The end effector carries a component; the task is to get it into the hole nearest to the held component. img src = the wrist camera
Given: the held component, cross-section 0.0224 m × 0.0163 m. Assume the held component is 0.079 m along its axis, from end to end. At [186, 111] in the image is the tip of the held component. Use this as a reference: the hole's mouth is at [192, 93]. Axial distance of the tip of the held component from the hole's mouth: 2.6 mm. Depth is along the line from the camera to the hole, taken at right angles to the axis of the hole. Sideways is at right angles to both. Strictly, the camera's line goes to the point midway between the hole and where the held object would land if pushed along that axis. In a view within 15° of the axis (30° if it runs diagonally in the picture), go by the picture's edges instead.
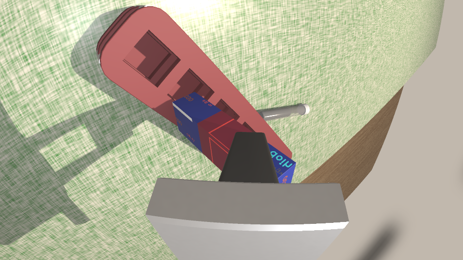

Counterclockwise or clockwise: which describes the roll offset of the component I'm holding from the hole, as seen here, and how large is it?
Clockwise, 34°.
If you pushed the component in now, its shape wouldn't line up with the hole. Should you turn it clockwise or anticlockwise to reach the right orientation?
Turn it anticlockwise.
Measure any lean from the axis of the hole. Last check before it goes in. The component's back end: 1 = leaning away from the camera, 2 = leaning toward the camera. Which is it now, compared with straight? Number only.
1
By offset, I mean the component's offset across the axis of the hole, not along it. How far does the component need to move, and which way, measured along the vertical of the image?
11.2 mm toward the top
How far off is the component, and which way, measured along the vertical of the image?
11.2 mm toward the bottom
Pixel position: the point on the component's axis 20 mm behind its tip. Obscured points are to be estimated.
[203, 125]
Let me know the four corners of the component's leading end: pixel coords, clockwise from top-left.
[172, 102], [194, 91], [198, 119], [178, 130]
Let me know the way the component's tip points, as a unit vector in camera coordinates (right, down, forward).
[-0.65, -0.48, 0.58]
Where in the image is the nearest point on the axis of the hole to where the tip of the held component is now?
[193, 94]
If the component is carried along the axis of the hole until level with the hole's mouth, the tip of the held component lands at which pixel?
[184, 109]
